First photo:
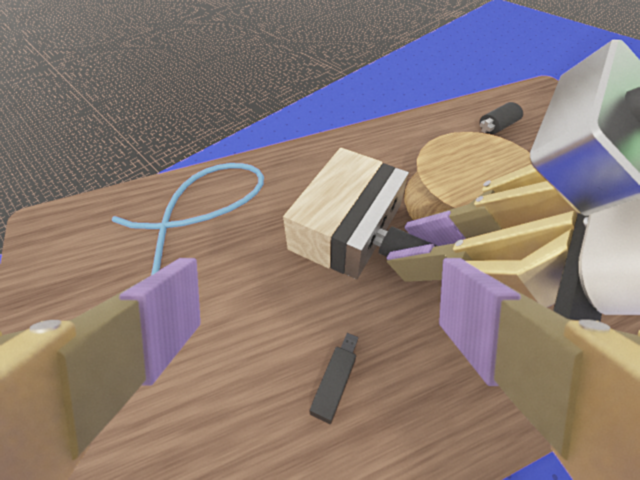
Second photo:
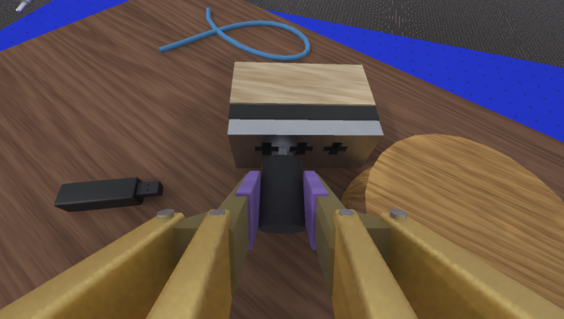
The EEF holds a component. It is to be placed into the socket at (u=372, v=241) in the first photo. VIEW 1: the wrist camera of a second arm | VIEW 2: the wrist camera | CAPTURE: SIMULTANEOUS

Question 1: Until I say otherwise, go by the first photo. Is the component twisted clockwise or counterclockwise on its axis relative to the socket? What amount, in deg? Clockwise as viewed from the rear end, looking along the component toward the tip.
Clockwise, 2°
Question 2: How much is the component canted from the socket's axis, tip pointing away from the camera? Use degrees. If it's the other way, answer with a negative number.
+1
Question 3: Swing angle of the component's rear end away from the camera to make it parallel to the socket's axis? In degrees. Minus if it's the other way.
+1
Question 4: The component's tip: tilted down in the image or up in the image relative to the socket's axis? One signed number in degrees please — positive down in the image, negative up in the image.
-1
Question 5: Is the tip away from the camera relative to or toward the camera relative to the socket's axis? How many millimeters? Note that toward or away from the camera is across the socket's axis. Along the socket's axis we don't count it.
Away, 9.0 mm
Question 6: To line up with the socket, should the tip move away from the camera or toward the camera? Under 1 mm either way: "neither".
Toward
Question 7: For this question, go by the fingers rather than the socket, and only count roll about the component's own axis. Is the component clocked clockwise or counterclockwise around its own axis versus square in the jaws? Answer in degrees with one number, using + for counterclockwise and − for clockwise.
-5
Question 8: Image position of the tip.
(377, 236)
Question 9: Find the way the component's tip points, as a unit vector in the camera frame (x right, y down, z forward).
[-0.86, -0.40, 0.32]
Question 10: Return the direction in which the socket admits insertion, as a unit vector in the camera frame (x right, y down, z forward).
[-0.87, -0.38, 0.31]
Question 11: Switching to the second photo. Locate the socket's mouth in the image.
(266, 149)
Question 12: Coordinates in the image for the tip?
(281, 153)
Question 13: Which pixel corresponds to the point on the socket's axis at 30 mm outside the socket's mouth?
(266, 196)
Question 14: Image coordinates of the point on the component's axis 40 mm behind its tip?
(281, 217)
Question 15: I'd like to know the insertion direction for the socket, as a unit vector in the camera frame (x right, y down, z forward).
[-0.03, -0.86, 0.52]
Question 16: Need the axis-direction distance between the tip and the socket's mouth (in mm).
0.3 mm
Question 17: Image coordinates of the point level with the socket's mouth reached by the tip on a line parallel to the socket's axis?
(281, 153)
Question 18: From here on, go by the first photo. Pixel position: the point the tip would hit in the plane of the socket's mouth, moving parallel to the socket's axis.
(376, 235)
